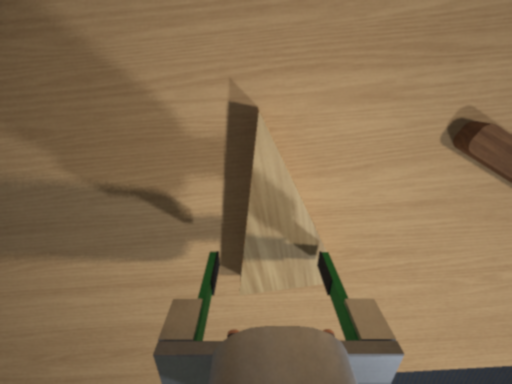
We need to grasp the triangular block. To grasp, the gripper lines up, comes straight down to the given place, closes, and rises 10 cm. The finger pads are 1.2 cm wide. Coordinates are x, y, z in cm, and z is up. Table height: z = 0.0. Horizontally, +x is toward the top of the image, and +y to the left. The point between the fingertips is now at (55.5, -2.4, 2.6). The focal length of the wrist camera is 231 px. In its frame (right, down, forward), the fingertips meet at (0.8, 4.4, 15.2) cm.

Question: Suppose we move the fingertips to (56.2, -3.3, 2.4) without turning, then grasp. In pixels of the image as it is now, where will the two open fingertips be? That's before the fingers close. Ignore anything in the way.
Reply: (232, 247) and (332, 248)

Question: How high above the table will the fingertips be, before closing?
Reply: 2.4 cm

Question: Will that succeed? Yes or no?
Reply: No
